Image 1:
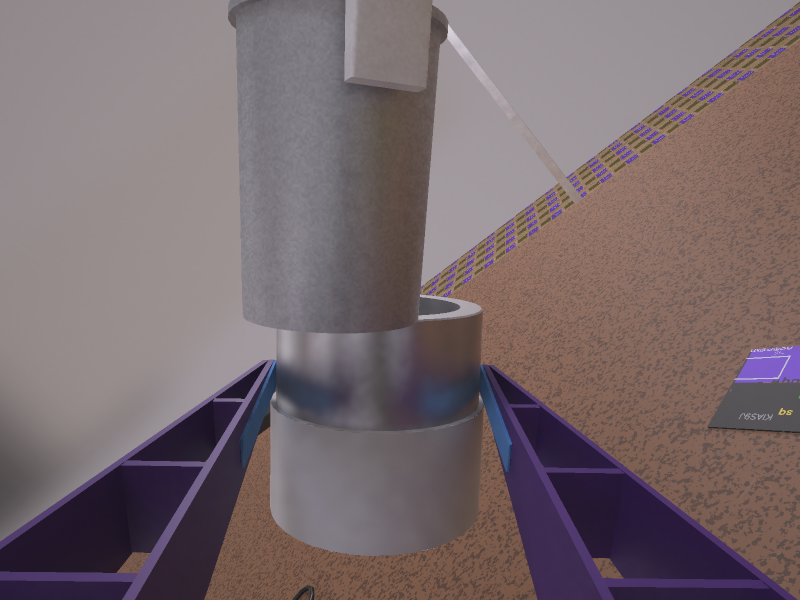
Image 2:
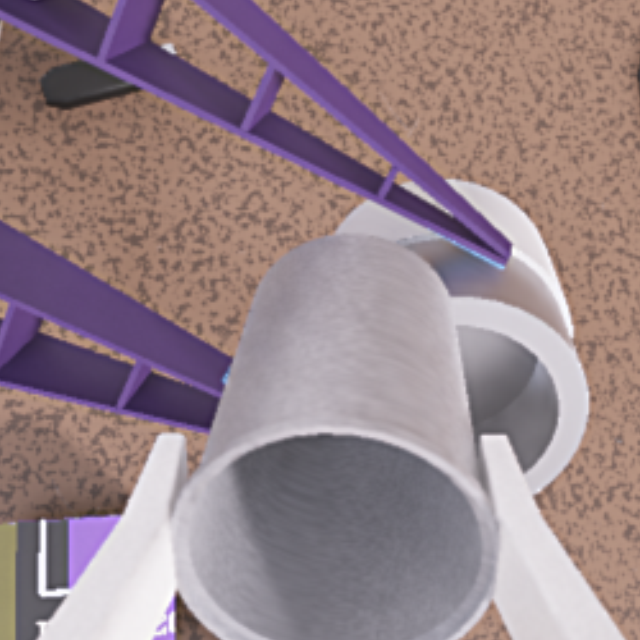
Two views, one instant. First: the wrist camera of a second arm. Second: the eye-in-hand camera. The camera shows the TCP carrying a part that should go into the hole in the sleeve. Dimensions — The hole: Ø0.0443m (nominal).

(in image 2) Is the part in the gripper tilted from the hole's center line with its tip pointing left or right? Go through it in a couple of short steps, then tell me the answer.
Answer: Tip at (352, 325)
50 mm back along its center line: (339, 494)
If it were straight, that would be at (349, 494)
The difference has a component of 10.1 px left
At about 6.61 px/mm, that's 10.1 / 6.61 = 1.5 mm
Its back end leans asin(1.5 / 50) = 2° that way, so its tip points right
=> right
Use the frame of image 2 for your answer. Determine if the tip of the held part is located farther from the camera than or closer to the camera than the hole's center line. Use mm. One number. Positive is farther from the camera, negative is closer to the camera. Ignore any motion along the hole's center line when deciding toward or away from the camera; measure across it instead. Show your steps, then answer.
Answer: Image 2: tip at (352, 325), hole at (452, 417)
Image 1: tip at (331, 315), hole at (380, 303)
Let g be the gap along the axis, d the offset away from image 2's camera, and s the offset to the right in image 2
s ≈ -18.8 mm
In image 2 it looks -20.0 mm out along the axis: 0.59 g + 0.8 d + 0.06 s = -20.0
In image 1 it looks -3.0 mm out along the axis: 0.99 g + 0.07 d + 0.11 s = -3.0
Solving: g = 0.8 mm, d = -24.2 mm
=> -24.2
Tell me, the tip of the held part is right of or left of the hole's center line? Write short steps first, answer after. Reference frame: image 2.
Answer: Tip at (352, 325), hole at (452, 417)
Gap along the axis ≈ 0.8 mm
Pushed straight in, it lands at (352, 323)
Its miss has a component of 93.3 px left
Scale that way ≈ 4.96 px/mm
Offset = 93.3 / 4.96 = 18.8 mm
=> left
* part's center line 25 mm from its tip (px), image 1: (335, 205)
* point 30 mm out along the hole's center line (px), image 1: (383, 194)
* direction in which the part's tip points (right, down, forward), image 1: [-0.05, 0.99, 0.15]
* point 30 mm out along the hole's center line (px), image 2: (465, 515)
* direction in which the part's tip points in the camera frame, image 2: [0.03, -0.49, 0.87]
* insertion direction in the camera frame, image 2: [0.00, -0.49, 0.87]
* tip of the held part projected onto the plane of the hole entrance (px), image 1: (331, 318)
